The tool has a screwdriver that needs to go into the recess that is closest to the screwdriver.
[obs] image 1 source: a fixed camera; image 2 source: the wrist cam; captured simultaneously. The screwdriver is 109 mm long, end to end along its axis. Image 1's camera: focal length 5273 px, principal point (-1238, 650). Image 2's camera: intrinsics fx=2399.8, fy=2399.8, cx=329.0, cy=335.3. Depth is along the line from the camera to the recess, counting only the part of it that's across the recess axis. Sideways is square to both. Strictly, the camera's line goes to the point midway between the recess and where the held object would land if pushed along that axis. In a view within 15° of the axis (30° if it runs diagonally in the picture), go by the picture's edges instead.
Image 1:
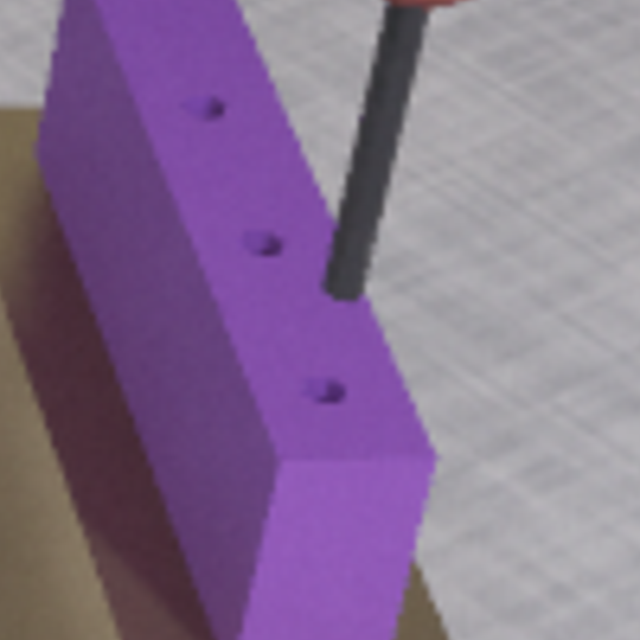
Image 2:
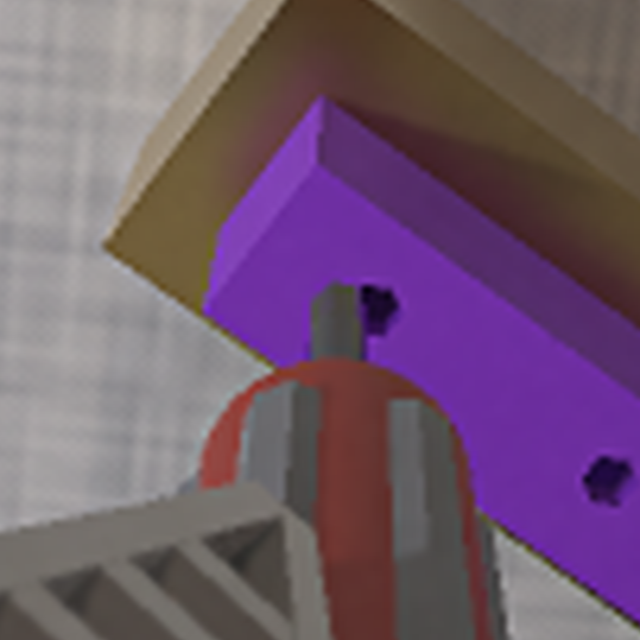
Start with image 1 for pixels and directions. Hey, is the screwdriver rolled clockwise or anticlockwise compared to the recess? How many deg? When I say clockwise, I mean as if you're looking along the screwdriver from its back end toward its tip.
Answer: Can't tell exactly from this view: probably between 18 degrees clockwise and 12 degrees anticlockwise. A closer look or another angle would help.

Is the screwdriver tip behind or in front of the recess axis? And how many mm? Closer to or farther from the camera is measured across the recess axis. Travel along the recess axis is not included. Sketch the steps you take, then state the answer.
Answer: Image 1: tip at (342, 292), recess at (322, 389)
Image 2: tip at (338, 305), recess at (374, 311)
Let g be the gap along the axis, d the offset away from image 1's camera, and s the offset to the right in image 1
s ≈ -0.3 mm
In image 1 it looks 11.0 mm out along the axis: 0.8 g + 0.59 d = 11.0
In image 2 it looks -0.6 mm out along the axis: 0.28 g + 0.84 d + 0.47 s = -0.6
Solving: g = 18.8 mm, d = -6.8 mm
=> 6.8 mm in front
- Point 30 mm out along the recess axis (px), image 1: (372, 177)
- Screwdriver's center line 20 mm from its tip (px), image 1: (376, 145)
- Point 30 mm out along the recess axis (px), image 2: (377, 413)
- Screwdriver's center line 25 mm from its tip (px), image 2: (336, 396)
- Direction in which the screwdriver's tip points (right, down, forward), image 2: [0.01, -0.29, 0.96]
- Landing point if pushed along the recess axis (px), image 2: (340, 249)
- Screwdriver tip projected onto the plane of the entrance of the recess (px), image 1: (311, 423)
